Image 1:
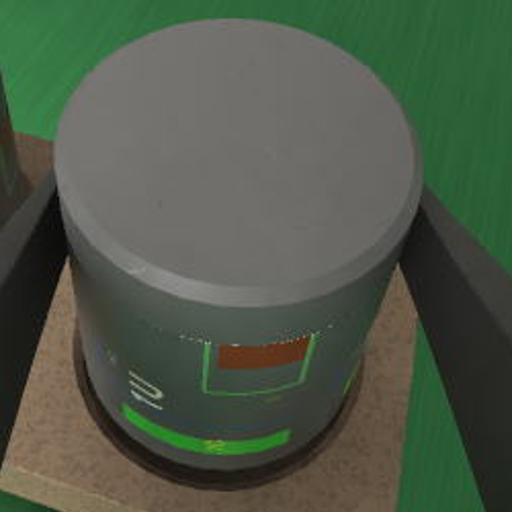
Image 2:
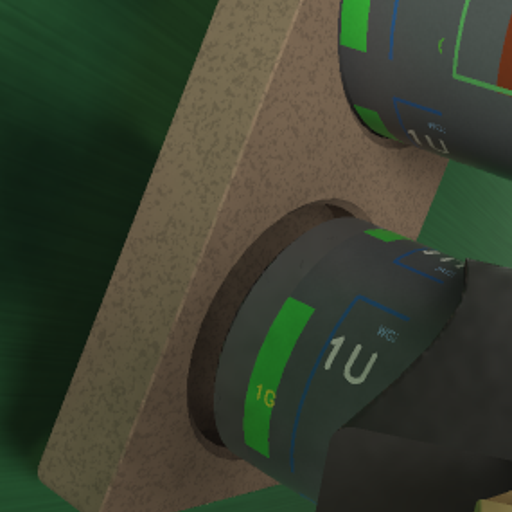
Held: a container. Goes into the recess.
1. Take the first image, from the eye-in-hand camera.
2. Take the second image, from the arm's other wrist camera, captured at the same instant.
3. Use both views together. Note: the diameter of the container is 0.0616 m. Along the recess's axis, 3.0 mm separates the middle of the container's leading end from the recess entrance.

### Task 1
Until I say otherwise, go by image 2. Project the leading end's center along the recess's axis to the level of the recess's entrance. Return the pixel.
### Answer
(297, 332)

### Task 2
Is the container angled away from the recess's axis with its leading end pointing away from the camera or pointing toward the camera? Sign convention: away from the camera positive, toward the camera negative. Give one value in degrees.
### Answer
0

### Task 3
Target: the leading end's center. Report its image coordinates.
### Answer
(307, 337)

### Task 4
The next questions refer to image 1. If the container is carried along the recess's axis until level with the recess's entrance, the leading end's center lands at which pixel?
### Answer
(219, 334)

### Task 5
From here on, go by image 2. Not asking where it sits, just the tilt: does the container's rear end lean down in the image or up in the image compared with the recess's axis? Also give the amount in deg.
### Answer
0 degrees

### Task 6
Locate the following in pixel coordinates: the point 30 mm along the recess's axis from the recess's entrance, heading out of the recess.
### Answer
(401, 385)

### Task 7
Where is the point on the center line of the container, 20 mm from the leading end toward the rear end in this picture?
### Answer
(375, 372)

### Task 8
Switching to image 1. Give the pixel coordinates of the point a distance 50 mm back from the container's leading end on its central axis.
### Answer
(233, 196)

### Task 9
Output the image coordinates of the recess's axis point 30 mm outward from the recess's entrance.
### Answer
(226, 263)

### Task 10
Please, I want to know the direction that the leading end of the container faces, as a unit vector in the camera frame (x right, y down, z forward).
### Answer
[-0.04, 0.72, 0.70]

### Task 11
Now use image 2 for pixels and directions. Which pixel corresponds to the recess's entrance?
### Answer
(298, 331)

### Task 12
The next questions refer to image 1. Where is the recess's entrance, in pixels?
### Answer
(219, 333)

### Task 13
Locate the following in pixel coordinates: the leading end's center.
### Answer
(220, 328)
